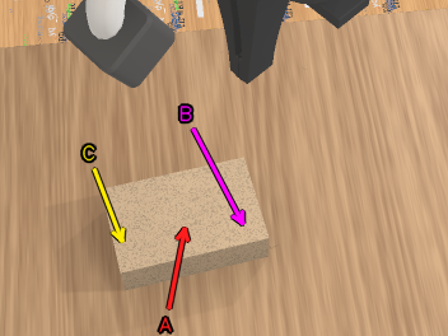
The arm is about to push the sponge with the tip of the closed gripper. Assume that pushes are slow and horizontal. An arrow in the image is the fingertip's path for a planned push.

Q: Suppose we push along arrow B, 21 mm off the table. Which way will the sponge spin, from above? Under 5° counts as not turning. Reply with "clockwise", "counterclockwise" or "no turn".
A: clockwise
